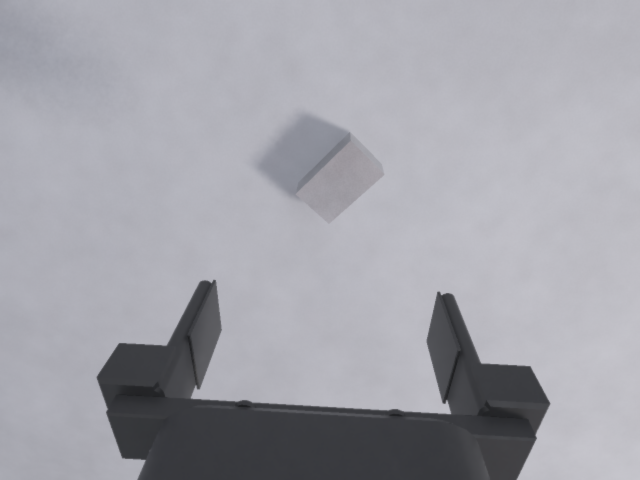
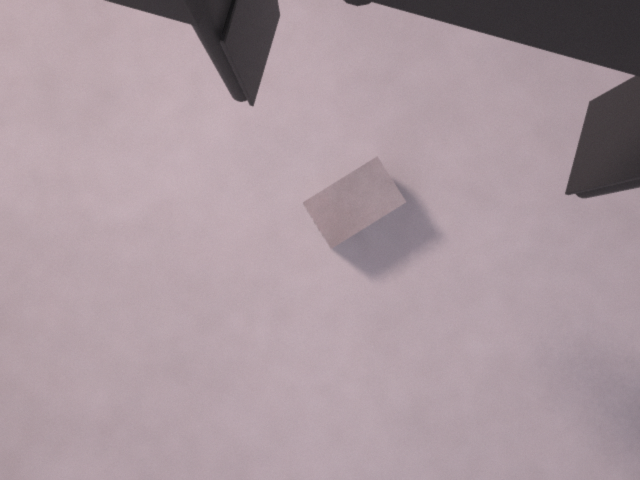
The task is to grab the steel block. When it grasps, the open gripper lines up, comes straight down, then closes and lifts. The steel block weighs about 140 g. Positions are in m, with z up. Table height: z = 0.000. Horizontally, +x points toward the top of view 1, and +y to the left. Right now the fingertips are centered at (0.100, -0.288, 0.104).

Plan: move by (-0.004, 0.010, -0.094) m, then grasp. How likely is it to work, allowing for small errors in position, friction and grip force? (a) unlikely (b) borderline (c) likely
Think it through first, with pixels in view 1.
Open fingertips: (246, 204) and (379, 211)
Their height above the table: 0.010 m
Way in: clear.
The fingers overlap it by 0.007 m from their tips.
They meet a corner or a slope.
That's too steep for friction to hold.
Answer: a

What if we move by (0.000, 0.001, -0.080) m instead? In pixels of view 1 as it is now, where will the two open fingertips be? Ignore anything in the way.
(256, 208) and (398, 215)

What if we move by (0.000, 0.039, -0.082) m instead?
(187, 206) and (327, 213)

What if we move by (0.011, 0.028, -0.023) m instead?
(160, 243) and (350, 253)

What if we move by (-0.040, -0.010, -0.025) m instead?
(266, 339) and (431, 348)
